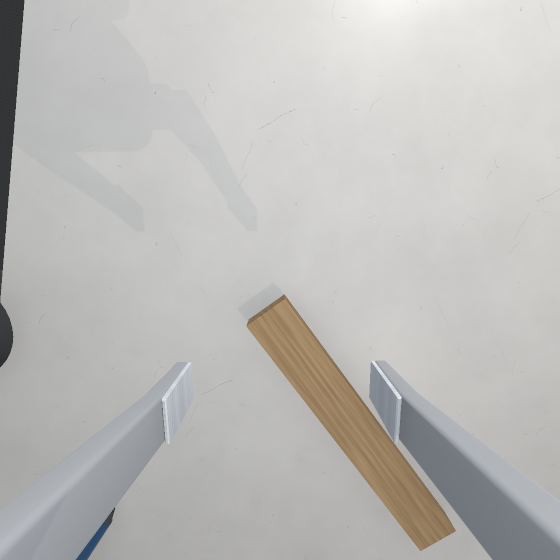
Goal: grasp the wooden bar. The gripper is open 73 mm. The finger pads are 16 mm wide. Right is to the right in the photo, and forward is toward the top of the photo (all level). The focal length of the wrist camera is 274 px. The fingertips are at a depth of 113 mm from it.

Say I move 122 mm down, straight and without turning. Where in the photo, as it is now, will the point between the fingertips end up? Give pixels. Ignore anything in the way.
[280, 305]

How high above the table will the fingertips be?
-5 mm

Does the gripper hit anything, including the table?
Yes
